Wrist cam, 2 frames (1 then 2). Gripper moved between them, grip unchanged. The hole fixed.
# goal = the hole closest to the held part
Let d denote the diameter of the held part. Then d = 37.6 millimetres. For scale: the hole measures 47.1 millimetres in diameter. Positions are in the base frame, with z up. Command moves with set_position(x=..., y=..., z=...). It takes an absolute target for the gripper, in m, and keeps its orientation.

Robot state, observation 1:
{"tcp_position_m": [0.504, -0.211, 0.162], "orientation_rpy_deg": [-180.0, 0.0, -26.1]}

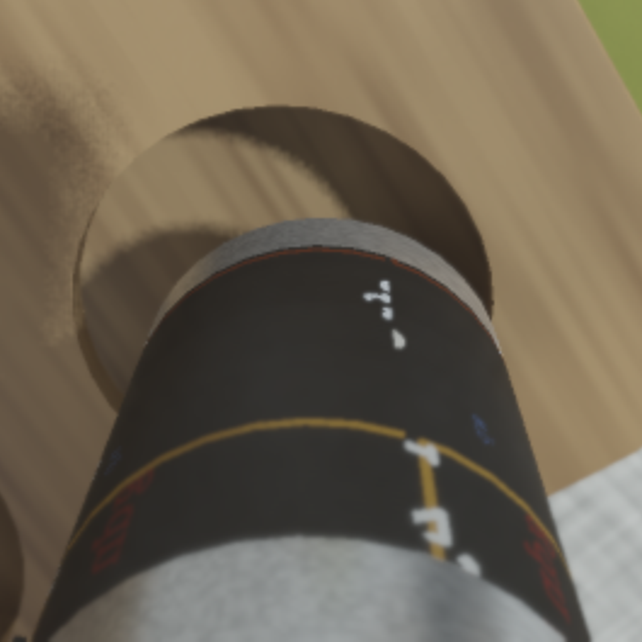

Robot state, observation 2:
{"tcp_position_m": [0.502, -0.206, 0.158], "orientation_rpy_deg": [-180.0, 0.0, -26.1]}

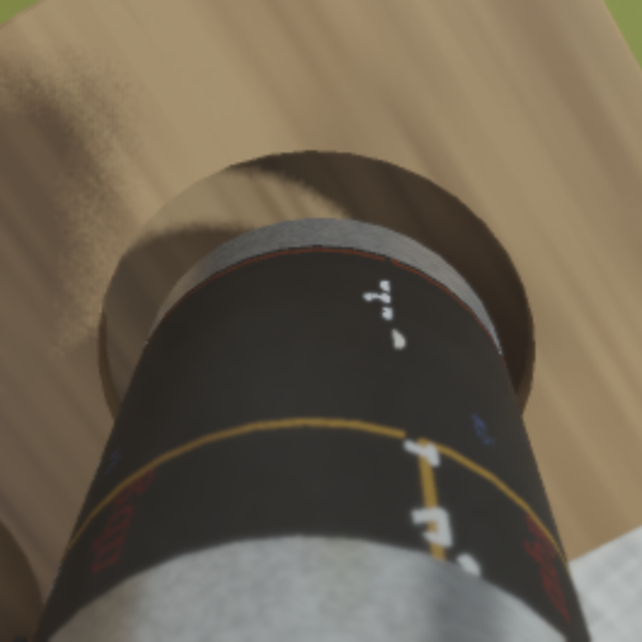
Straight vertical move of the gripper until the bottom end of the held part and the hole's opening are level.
set_position(x=0.502, y=-0.206, z=0.156)
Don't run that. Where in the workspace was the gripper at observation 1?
[0.504, -0.211, 0.162]
